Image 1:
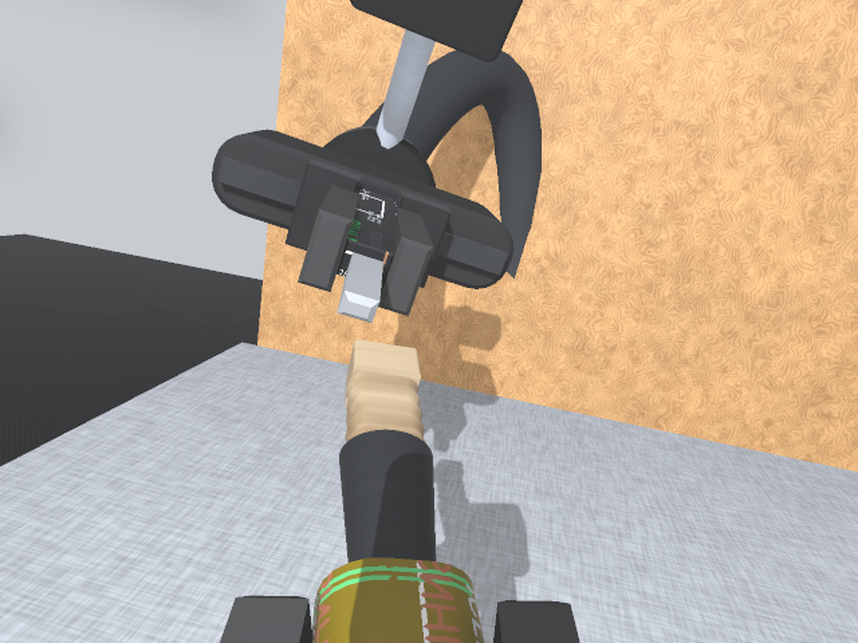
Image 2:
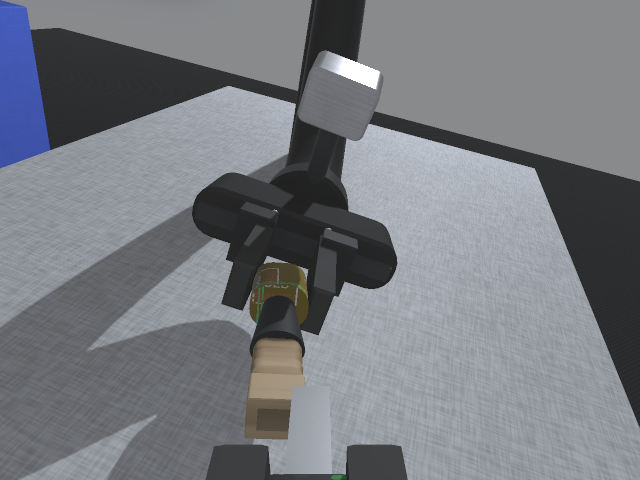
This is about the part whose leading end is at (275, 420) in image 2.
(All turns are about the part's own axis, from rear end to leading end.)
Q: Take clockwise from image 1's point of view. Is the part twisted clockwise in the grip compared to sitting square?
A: yes

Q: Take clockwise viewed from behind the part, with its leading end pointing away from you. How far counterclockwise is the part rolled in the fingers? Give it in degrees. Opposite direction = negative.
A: -13
